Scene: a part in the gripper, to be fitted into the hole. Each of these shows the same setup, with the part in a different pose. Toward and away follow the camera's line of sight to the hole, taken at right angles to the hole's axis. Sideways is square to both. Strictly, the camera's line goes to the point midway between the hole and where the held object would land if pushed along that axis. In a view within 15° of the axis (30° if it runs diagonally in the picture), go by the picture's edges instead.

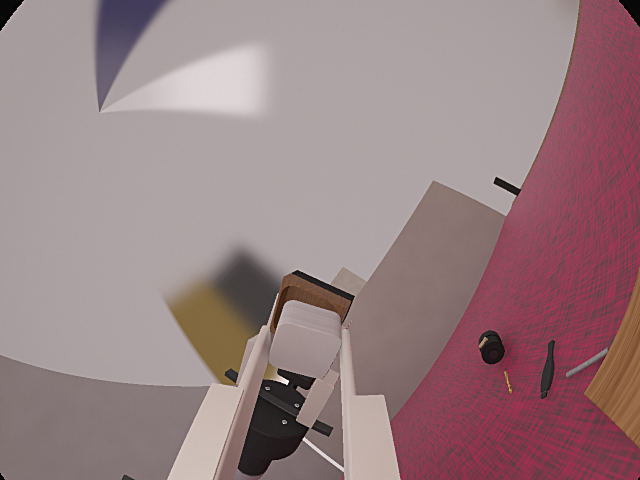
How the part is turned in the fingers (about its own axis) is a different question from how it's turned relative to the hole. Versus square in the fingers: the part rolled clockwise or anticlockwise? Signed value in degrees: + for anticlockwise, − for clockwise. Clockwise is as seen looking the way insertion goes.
-17
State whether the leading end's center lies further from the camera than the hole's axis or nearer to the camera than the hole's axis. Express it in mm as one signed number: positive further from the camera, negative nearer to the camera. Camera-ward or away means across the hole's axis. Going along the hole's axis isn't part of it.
-6
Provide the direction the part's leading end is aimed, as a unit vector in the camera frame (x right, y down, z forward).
[0.03, -0.31, 0.95]

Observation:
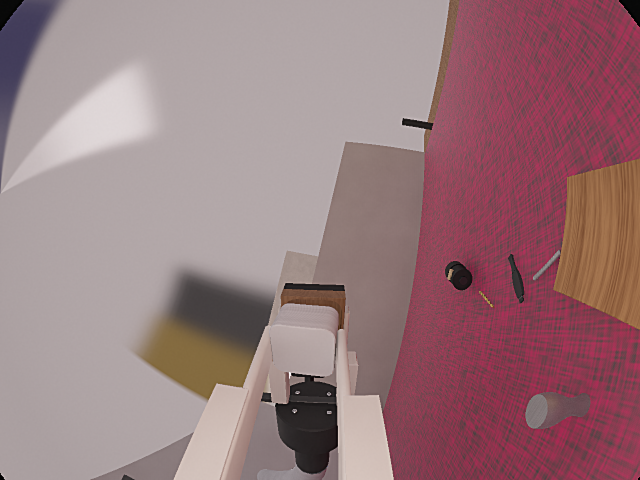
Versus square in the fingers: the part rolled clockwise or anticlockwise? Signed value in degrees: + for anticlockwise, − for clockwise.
1
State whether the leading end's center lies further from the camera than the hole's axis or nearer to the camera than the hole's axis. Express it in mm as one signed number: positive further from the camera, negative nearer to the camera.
-17
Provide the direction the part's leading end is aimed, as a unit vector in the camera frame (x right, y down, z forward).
[0.14, -0.31, 0.94]

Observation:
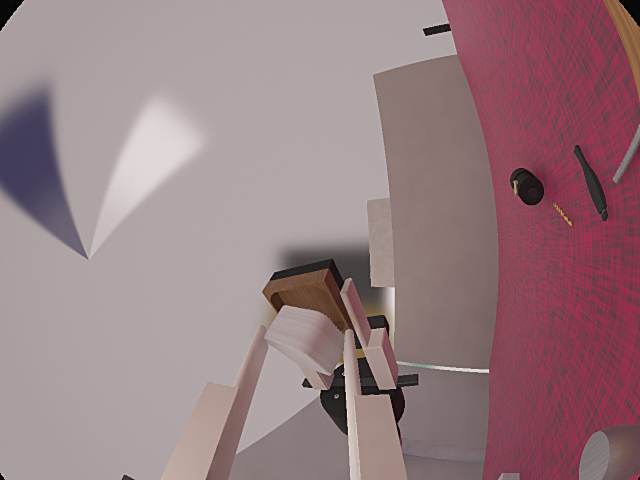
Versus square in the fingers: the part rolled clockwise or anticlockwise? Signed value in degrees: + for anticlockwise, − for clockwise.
33
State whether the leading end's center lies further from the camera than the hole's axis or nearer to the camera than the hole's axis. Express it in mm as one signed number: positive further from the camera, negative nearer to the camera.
-8
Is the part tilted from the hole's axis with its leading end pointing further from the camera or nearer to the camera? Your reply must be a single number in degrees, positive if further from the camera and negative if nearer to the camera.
-19
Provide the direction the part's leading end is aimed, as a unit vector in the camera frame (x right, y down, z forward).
[0.45, -0.71, 0.55]
